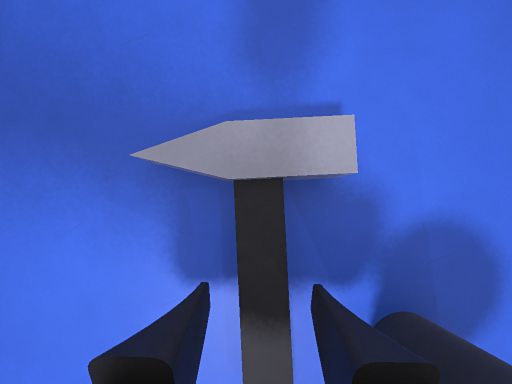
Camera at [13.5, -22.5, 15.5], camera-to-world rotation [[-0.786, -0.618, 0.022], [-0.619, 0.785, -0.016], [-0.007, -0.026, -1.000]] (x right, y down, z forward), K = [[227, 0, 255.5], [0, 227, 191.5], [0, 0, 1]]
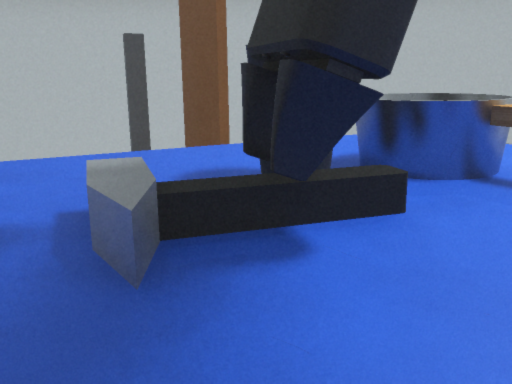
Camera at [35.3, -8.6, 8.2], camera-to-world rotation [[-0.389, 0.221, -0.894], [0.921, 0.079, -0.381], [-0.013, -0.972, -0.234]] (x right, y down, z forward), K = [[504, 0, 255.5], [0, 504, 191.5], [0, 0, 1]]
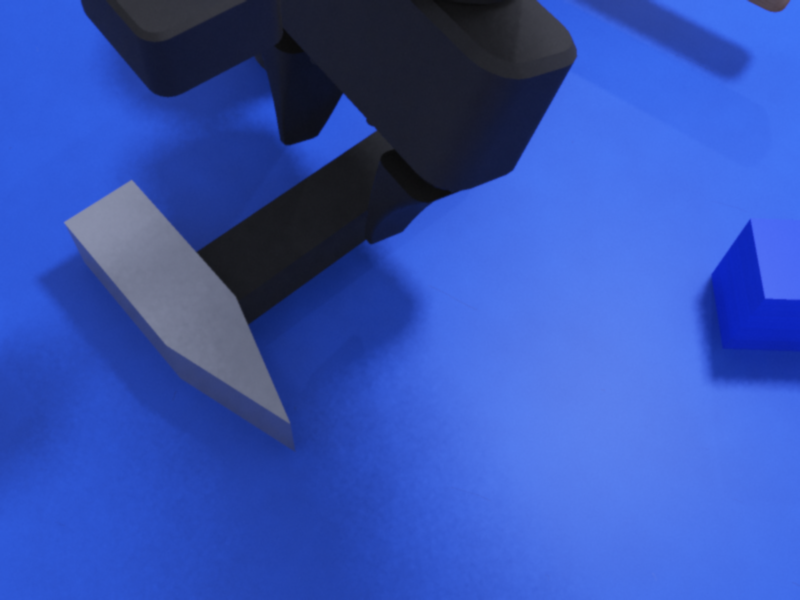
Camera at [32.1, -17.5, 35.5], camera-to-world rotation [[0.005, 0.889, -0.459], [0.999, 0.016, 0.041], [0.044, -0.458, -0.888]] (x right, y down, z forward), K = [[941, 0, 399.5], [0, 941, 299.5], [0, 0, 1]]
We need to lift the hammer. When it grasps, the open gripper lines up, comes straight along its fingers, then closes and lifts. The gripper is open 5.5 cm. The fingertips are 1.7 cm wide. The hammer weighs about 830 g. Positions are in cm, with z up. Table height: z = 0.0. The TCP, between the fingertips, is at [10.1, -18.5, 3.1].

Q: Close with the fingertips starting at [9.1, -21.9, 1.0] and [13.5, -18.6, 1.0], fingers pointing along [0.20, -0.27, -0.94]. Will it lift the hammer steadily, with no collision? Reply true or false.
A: false
